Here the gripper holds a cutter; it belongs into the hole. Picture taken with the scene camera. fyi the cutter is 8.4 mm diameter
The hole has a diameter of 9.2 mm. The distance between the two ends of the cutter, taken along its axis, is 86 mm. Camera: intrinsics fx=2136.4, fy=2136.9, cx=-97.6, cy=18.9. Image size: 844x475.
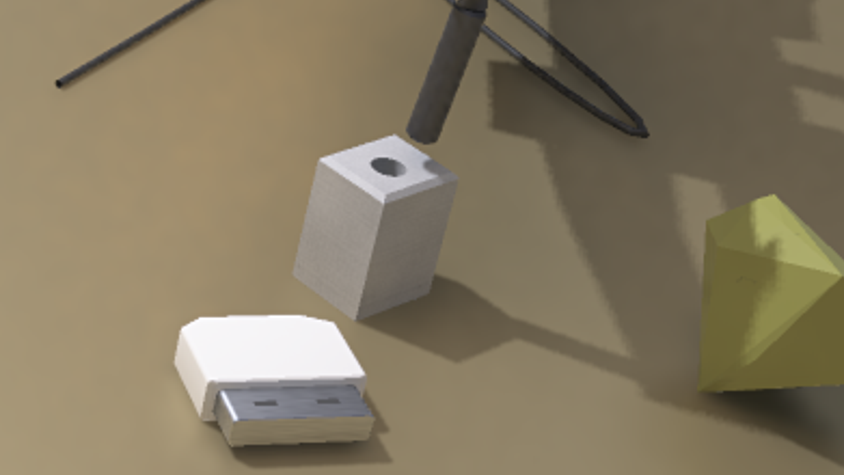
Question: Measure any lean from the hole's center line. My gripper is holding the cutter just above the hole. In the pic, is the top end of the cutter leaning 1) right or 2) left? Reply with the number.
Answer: 1
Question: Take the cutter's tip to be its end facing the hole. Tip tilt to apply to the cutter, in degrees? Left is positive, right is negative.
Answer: -6°
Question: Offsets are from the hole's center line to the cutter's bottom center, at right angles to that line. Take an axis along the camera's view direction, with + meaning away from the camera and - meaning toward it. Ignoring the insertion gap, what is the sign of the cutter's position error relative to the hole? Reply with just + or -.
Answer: +
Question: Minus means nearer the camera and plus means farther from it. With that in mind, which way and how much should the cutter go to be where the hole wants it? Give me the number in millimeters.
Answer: -7 mm
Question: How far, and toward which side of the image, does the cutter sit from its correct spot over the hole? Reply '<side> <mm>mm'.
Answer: right 6mm
